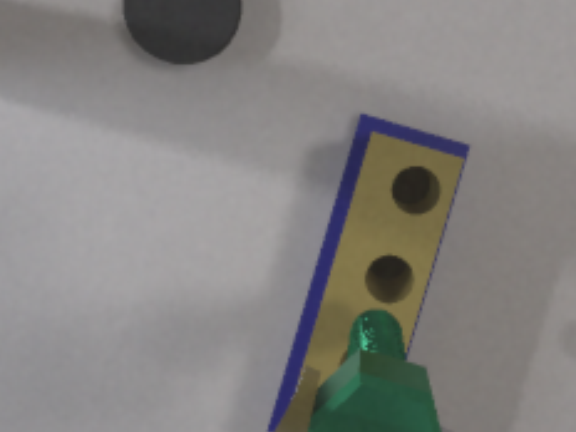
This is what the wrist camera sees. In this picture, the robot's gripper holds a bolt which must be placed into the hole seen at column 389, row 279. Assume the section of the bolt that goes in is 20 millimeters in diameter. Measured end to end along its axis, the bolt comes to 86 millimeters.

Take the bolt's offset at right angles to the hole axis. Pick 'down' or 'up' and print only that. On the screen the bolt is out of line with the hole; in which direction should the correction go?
up

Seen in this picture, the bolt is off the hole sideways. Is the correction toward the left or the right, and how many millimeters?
Toward the right, 5.9 mm
